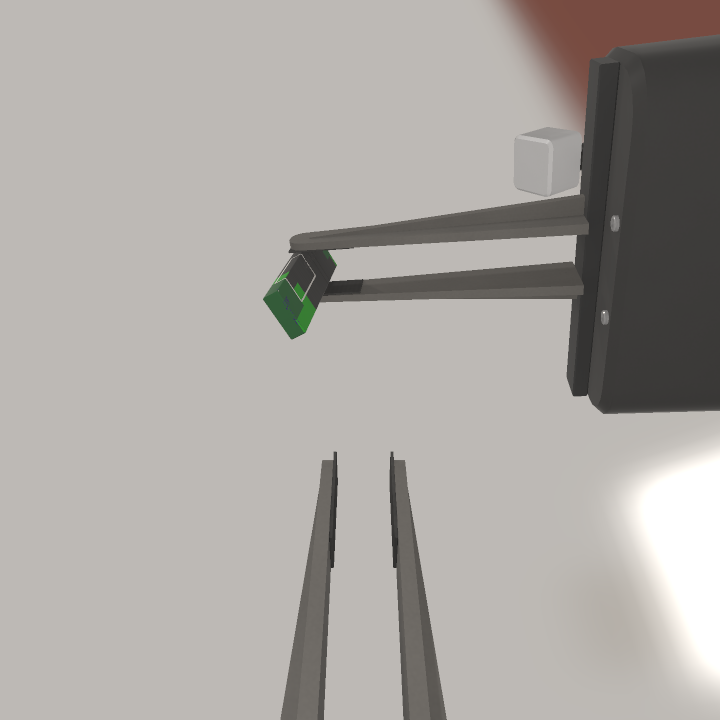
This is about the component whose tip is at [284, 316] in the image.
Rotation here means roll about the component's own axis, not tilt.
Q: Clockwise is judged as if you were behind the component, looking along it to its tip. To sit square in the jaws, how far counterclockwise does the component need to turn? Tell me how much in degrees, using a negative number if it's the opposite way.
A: 24
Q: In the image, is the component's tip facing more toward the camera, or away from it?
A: Toward
